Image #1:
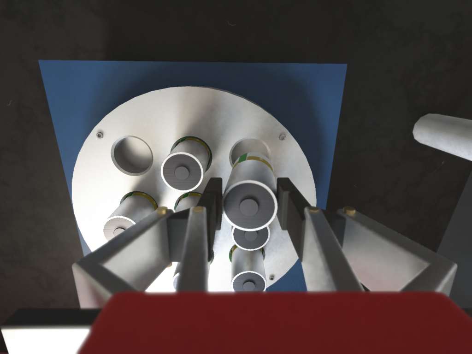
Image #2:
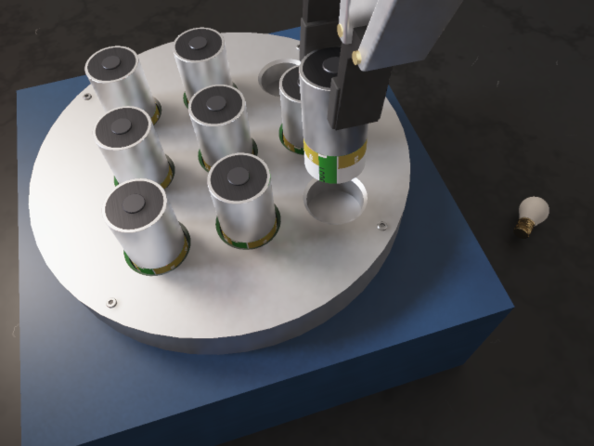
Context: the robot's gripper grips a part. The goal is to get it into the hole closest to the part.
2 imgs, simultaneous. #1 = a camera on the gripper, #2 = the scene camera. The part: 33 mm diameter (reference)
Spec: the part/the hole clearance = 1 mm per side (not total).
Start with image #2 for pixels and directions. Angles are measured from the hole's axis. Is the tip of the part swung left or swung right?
It's swung right.

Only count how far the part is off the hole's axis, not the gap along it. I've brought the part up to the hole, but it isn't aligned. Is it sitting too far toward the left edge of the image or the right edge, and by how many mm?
The left edge, 1 mm

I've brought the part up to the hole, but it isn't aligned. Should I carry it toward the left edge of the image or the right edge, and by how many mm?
The right edge, 1 mm

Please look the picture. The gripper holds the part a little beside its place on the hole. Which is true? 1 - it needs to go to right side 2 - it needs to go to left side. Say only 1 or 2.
1

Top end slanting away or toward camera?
away

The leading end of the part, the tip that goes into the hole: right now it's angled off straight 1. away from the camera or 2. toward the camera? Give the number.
2
